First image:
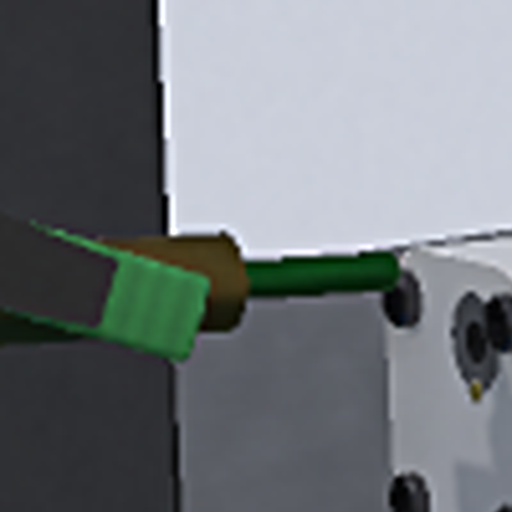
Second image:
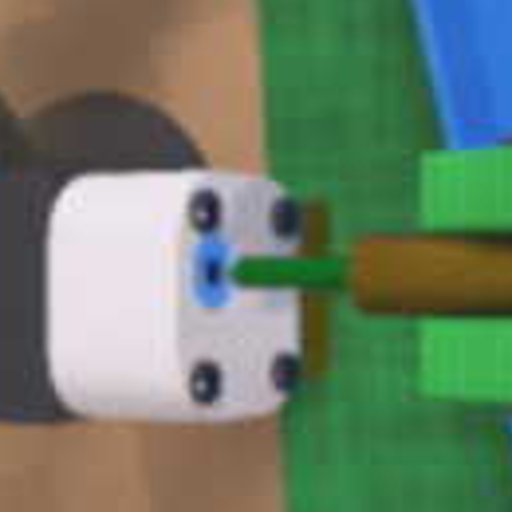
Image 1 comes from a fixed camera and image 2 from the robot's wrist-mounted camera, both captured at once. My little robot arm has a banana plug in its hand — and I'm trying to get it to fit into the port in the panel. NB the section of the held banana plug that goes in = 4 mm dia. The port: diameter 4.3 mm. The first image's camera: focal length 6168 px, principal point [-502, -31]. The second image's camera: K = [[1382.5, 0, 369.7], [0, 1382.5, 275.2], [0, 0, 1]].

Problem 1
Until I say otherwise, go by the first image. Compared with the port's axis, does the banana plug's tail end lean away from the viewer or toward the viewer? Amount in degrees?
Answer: 0 degrees
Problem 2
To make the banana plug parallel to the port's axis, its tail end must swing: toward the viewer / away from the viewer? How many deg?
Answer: 0 degrees
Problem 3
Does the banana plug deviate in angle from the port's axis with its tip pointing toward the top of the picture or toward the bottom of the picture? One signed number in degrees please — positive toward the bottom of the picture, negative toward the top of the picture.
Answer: 2
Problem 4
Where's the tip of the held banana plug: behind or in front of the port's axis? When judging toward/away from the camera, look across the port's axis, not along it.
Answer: in front
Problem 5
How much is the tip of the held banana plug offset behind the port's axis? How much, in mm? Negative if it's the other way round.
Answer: -1.2
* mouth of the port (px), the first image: [475, 342]
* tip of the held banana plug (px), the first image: [394, 270]
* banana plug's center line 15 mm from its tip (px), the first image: [254, 279]
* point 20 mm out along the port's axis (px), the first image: [291, 362]
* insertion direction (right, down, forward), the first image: [0.95, -0.08, 0.32]
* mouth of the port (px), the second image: [212, 272]
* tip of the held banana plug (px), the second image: [237, 272]
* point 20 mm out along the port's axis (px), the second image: [350, 272]
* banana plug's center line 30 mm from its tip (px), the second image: [462, 275]
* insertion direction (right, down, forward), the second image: [-0.90, 0.00, 0.43]
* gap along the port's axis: 8.5 mm
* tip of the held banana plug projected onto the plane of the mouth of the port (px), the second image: [178, 272]
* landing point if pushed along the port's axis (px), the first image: [472, 262]
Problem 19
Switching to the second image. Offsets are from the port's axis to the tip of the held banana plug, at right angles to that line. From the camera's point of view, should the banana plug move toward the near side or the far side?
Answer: Toward the far side.
